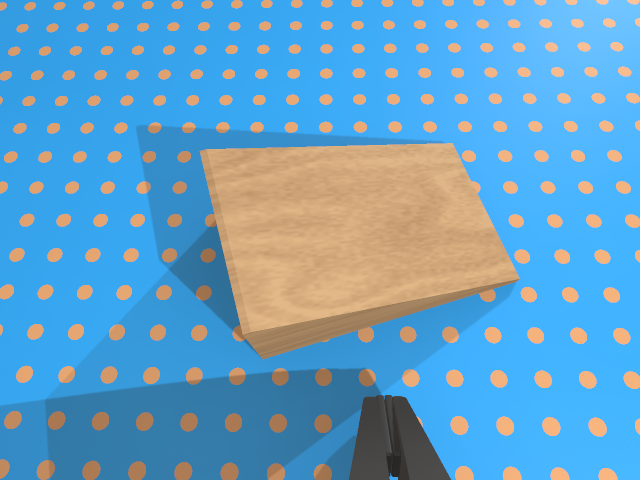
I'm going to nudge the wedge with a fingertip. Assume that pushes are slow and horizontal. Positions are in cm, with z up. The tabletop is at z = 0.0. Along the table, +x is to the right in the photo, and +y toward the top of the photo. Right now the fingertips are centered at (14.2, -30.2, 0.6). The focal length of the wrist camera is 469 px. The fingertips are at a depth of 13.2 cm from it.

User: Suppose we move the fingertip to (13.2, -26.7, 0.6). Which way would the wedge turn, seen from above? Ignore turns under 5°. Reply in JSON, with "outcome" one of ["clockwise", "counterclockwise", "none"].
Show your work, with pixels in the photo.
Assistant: The push goes from (383, 405) to (346, 286).
In the photo, it goes mostly up.
The center of mass is at (331, 239). Projected to the push's height, it's at (331, 247).
The push's line passes through the center of mass.
Pushing up, through the center of mass, slides it with almost no turn.
Answer: {"outcome": "none"}

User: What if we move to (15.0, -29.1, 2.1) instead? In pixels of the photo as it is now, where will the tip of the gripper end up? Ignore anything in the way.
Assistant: (420, 353)
